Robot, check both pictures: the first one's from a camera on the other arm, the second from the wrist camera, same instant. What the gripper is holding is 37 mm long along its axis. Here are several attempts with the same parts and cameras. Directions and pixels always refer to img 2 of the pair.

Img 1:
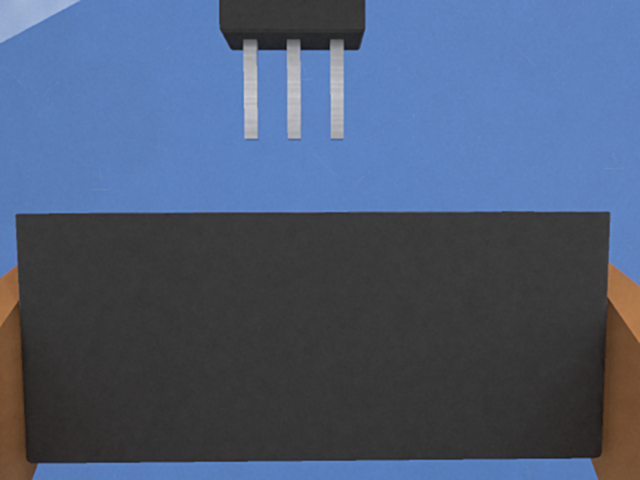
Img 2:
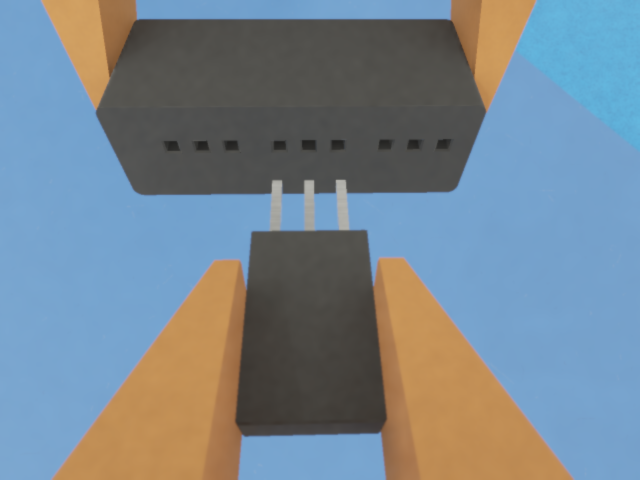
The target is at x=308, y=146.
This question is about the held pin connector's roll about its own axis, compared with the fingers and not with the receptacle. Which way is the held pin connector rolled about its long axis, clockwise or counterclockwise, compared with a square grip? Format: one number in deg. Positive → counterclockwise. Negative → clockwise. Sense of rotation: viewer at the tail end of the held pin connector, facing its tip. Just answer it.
0
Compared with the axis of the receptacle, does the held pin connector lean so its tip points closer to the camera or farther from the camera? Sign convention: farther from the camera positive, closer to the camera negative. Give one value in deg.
0
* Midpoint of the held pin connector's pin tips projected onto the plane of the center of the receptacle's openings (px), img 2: x=308, y=146
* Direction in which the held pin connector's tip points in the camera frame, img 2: [-0.02, -0.81, 0.58]

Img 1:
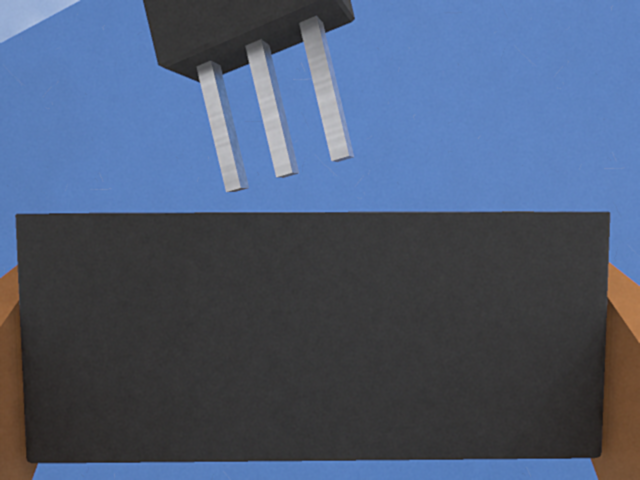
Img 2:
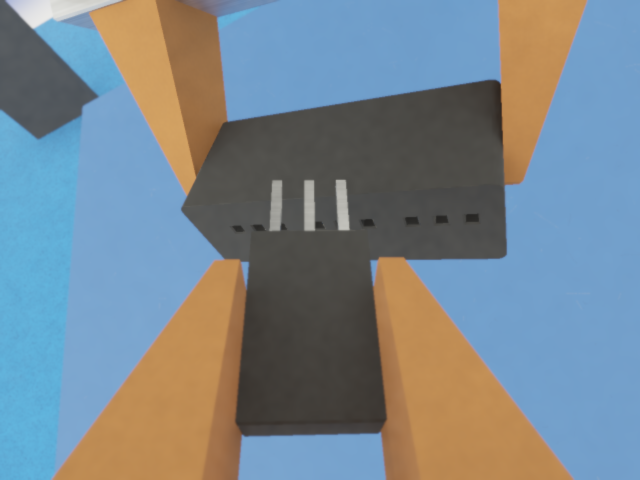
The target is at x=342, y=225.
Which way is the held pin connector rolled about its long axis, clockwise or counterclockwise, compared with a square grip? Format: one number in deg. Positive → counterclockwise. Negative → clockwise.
0
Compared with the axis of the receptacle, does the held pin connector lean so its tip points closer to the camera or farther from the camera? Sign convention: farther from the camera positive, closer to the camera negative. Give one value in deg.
3
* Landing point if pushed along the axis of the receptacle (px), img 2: x=313, y=169
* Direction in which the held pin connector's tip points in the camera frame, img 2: [-0.02, -0.81, 0.58]

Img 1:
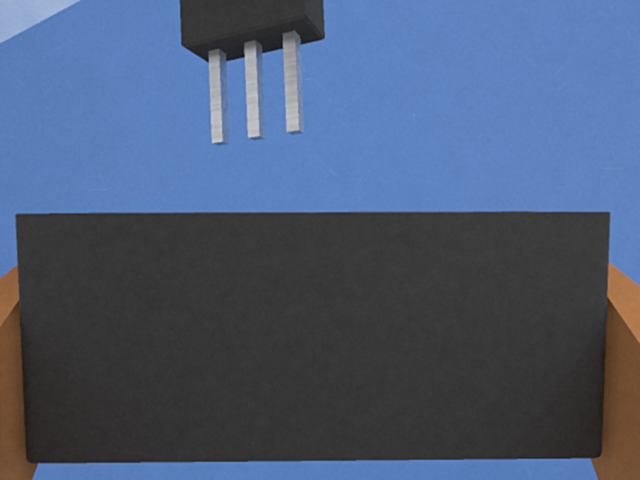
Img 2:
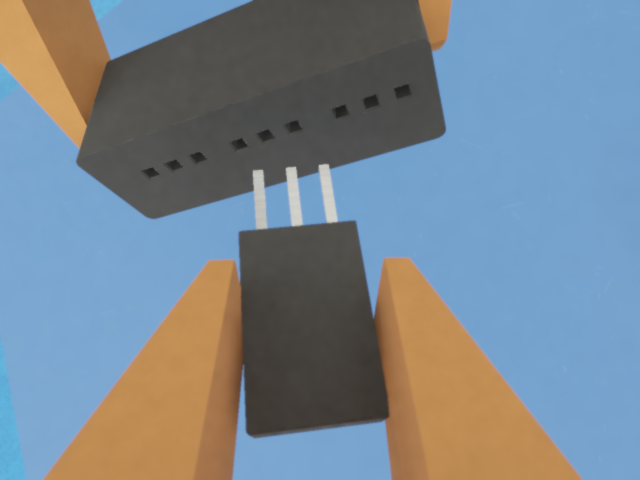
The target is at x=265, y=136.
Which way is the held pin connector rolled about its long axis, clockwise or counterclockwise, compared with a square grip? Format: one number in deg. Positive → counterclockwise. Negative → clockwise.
0
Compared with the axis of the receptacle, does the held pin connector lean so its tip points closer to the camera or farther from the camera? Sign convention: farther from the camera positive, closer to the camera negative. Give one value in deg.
-4
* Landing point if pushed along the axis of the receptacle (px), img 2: x=290, y=129
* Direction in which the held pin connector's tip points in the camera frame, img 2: [-0.12, -0.88, 0.46]
